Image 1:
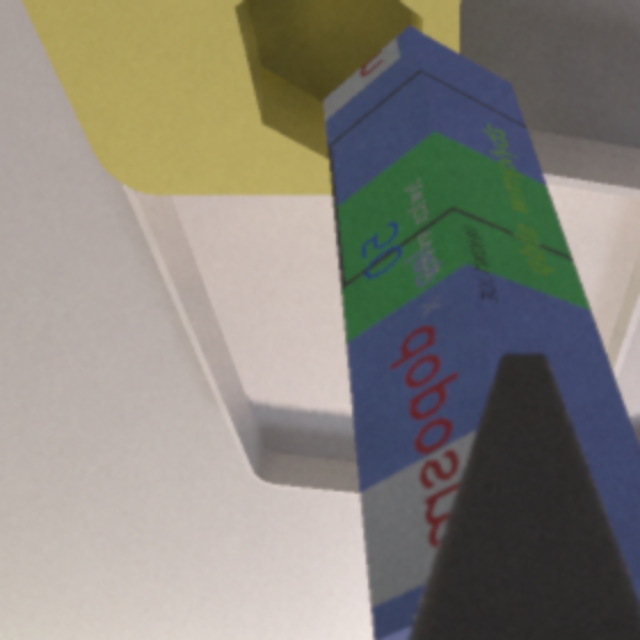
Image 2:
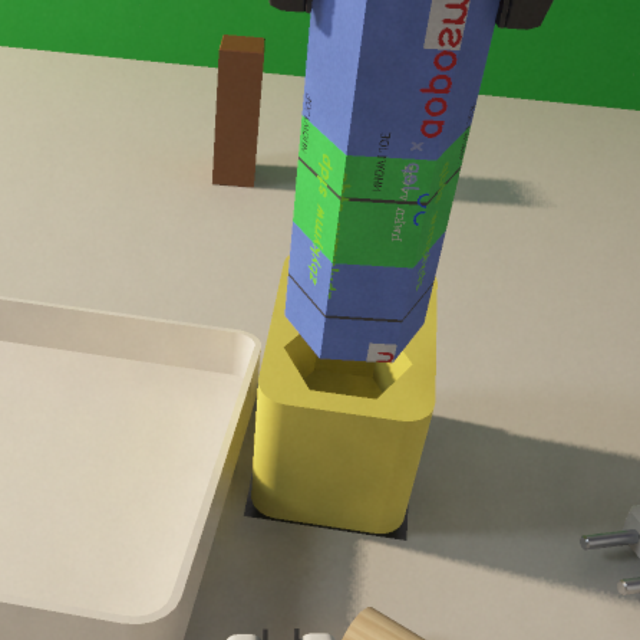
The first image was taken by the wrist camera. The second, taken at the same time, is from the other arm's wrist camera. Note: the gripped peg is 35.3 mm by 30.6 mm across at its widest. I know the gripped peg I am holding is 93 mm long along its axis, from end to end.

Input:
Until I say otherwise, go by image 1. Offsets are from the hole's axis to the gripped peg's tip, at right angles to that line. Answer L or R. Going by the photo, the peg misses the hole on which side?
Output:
R
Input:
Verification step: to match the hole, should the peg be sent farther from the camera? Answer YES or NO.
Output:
NO
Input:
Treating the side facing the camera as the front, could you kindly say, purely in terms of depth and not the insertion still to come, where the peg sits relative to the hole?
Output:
Behind it
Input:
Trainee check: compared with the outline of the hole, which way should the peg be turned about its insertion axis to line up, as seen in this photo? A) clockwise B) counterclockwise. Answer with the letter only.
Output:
A
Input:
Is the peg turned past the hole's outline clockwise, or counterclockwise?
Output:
counterclockwise
